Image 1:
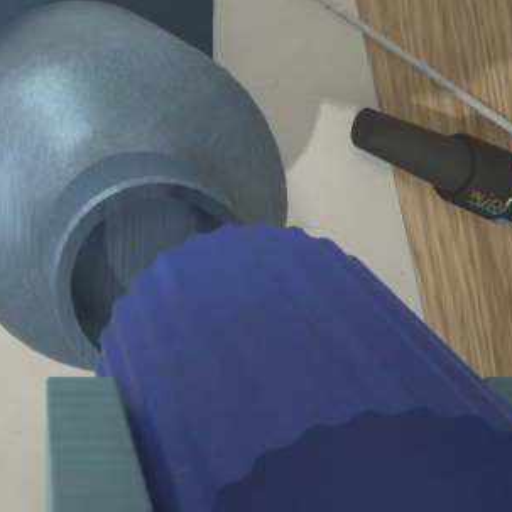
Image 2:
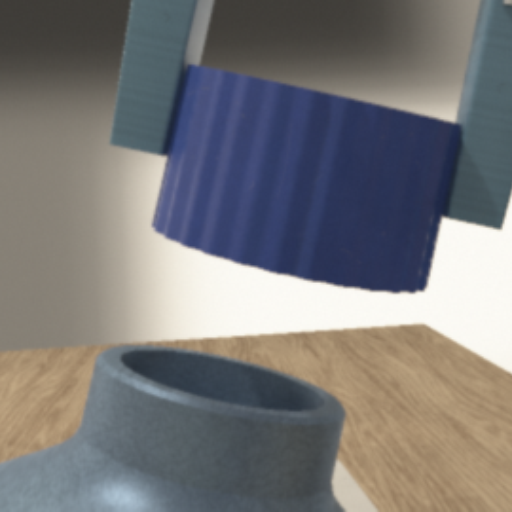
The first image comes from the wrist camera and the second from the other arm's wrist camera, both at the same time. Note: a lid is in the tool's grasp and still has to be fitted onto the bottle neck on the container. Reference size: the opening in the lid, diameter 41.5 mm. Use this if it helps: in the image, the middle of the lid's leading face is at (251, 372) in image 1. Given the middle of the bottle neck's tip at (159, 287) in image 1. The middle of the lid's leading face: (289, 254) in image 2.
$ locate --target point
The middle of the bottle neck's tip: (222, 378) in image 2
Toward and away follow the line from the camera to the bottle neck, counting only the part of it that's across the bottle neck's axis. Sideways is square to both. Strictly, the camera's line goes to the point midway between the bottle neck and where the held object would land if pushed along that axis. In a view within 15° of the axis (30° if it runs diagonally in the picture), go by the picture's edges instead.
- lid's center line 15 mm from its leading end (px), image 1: (317, 491)
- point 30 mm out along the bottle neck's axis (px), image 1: (239, 451)
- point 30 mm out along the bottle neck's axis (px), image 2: (263, 193)
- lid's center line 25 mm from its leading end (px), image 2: (322, 104)
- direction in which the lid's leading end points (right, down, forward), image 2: [-0.22, 0.98, -0.04]
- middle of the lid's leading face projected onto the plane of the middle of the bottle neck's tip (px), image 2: (260, 384)
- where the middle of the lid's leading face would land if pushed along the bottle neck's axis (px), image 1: (192, 274)
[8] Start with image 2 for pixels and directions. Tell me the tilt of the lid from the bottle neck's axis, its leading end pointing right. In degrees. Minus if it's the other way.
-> 0
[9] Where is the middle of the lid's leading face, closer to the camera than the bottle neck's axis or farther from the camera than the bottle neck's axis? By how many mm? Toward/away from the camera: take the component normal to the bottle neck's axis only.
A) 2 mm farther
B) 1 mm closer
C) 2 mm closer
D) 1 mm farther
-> A
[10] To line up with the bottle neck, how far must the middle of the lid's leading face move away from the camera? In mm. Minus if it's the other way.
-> -2
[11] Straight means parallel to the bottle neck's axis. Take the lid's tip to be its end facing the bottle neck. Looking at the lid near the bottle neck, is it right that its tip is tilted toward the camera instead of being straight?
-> No
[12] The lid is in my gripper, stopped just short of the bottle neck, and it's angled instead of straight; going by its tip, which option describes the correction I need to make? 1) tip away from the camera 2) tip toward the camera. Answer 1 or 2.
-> 2
